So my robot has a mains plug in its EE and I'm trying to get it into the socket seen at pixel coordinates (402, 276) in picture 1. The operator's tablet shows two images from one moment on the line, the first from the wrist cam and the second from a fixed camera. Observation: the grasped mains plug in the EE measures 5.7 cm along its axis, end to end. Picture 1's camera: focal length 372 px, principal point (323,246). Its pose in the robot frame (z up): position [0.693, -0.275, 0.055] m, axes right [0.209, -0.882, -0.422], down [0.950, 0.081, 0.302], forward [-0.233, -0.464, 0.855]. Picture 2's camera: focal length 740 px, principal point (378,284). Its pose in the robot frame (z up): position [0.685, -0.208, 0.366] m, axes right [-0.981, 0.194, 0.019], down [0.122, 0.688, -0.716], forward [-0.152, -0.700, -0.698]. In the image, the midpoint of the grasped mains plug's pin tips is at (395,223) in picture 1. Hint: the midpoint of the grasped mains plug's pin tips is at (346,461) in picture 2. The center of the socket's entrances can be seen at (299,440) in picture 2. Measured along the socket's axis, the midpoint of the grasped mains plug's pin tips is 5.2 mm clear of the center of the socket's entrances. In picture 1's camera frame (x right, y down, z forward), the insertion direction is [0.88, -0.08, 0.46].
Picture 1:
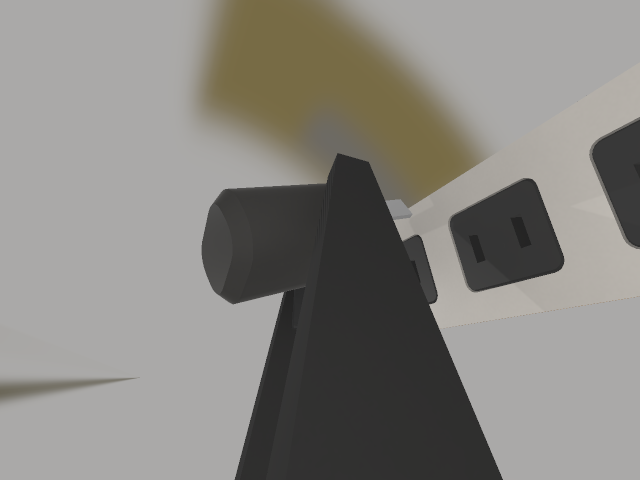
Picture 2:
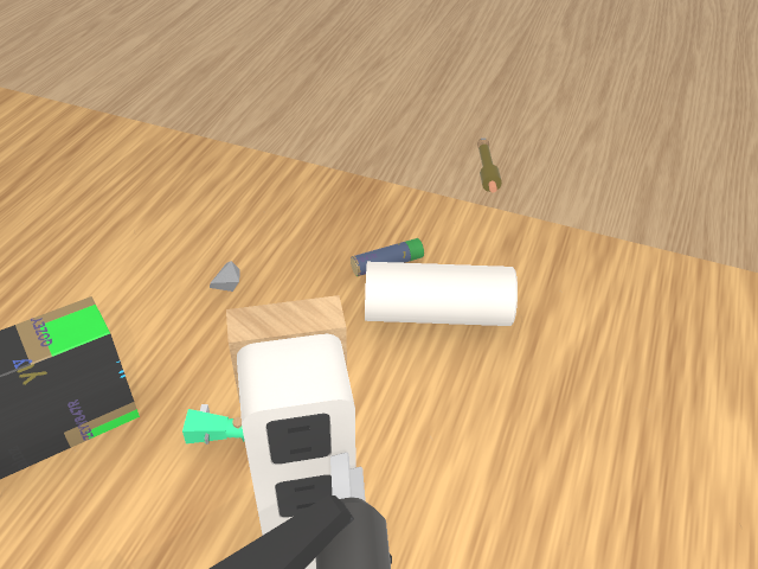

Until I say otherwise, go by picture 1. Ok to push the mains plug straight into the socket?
Not yet. Swing the mains plug's tail end 4° toward the top of the picture and 7° further from the camera, pivoting on its tip. Twist it 23° clockwise, as seen from its tail end. Shift the mains plug 17.0 mm toward the bottom of the picture and 6.0 mm further from the camera. Then slide it straight in.
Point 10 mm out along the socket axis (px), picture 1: (377,280)
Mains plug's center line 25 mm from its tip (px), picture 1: (330,233)
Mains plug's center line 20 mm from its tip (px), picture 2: (350,517)
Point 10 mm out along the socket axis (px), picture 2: (303,465)
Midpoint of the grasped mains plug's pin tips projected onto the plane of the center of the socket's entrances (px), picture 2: (344,449)
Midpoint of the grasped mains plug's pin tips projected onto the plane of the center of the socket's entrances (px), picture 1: (408,222)
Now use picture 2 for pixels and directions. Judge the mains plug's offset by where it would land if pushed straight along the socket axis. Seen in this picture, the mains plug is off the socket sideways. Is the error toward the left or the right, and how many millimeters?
Toward the right, 14.6 mm
